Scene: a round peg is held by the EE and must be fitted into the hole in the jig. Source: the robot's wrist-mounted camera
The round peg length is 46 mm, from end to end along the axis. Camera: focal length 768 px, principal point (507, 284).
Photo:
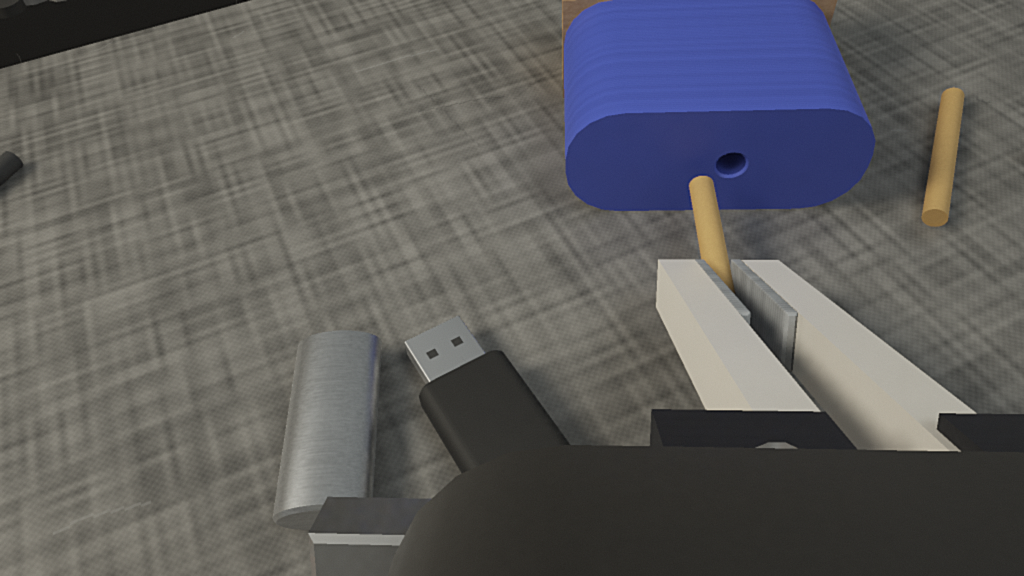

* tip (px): (701, 184)
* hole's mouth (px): (731, 165)
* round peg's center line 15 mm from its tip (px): (710, 235)
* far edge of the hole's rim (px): (733, 175)
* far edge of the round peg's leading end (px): (703, 193)
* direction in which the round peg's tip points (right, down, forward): [0.04, -0.76, 0.65]
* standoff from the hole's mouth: 4 mm
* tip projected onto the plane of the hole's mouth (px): (698, 172)
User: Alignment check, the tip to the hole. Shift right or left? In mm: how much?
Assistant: 7 mm right
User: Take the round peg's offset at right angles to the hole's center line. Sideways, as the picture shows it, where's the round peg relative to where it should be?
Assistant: Too far left
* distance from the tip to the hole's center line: 7 mm
